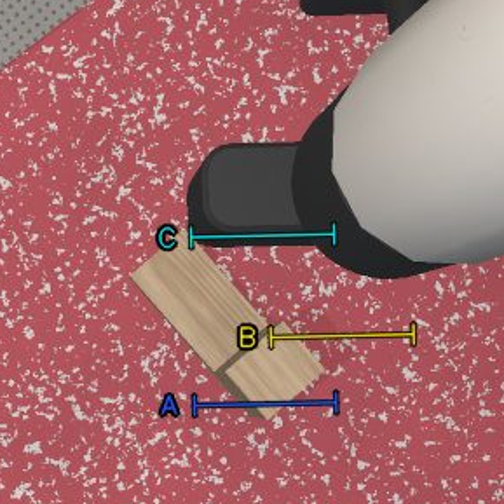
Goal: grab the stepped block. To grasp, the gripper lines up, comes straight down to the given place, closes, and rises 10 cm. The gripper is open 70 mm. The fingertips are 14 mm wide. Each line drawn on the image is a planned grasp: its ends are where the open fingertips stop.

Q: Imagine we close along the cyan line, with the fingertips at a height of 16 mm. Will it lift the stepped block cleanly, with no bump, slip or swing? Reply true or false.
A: false
